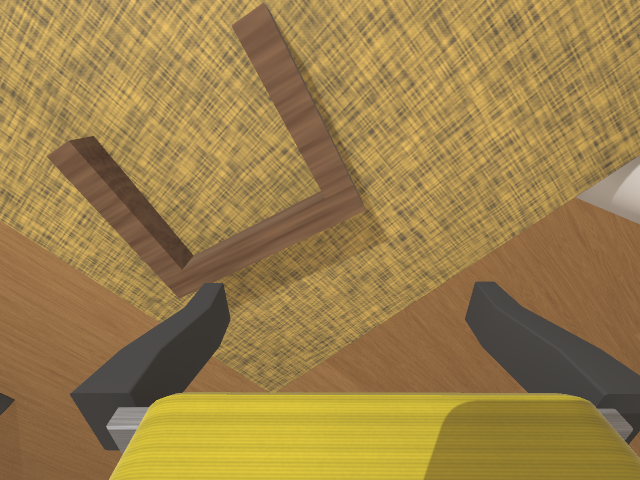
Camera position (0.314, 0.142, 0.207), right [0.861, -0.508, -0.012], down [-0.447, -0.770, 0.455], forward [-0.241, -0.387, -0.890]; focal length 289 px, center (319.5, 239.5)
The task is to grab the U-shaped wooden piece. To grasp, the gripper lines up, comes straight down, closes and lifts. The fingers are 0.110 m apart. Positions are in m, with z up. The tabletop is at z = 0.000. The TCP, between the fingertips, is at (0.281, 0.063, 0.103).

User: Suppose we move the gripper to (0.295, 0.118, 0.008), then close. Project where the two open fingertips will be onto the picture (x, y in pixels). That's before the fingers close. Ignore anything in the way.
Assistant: (234, 144) and (400, 142)

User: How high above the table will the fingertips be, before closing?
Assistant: 0.008 m

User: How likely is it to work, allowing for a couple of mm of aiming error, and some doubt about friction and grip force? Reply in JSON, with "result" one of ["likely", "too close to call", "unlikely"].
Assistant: {"result": "likely"}

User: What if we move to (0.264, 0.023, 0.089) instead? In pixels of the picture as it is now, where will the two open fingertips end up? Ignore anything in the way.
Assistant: (256, 347) and (452, 347)

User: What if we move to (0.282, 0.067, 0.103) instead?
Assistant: (224, 294) and (470, 293)

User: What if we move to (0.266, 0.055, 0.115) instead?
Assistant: (204, 345) and (454, 345)

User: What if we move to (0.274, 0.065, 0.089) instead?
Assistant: (223, 287) and (444, 286)

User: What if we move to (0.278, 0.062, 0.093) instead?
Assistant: (231, 293) and (456, 292)

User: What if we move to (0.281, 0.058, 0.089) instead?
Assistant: (241, 292) and (461, 291)

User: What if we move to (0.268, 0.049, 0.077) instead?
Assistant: (239, 298) and (435, 297)
